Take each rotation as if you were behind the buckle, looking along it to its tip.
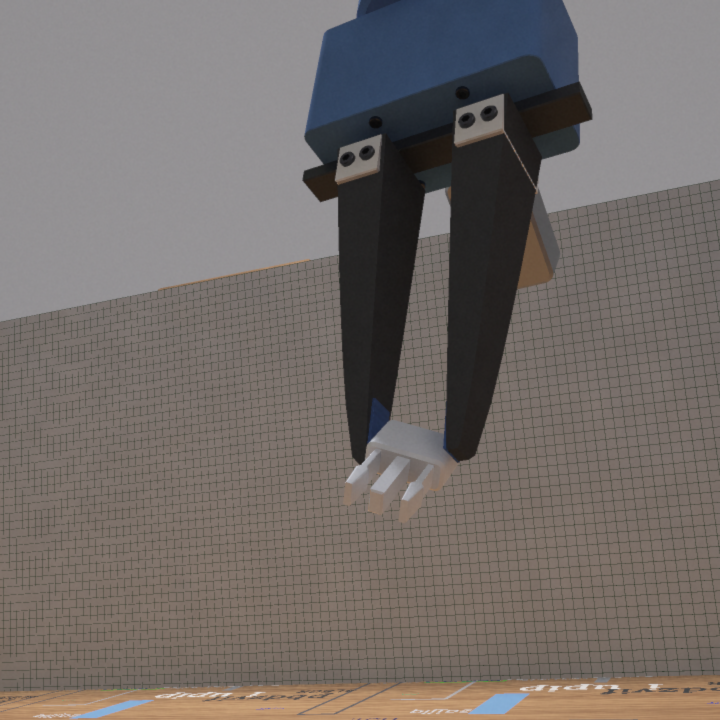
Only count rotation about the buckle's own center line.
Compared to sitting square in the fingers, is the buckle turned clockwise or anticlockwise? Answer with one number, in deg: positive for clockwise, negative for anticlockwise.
-26

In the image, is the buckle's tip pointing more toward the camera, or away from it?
Toward
